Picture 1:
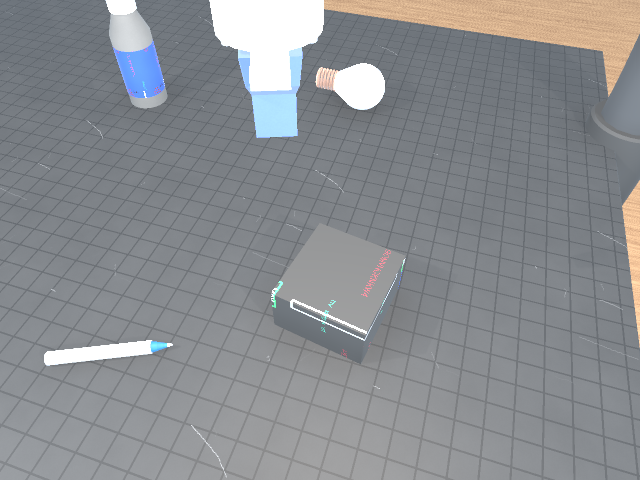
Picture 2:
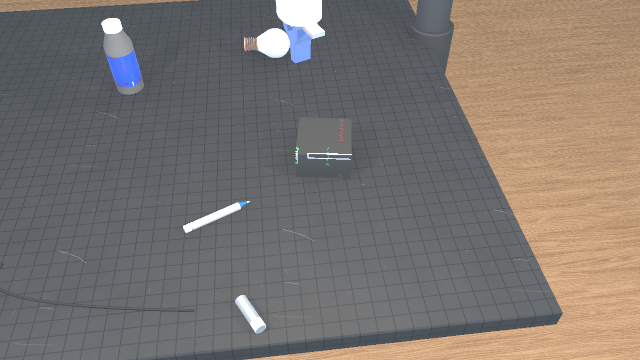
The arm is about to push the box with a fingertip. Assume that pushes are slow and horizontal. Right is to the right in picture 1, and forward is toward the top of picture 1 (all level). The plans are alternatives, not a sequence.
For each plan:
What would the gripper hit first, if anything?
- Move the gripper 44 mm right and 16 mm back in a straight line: Nothing
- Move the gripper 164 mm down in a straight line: The box
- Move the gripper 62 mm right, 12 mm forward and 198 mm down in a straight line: The box
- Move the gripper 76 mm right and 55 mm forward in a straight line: Nothing
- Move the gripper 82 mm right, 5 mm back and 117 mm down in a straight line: Nothing
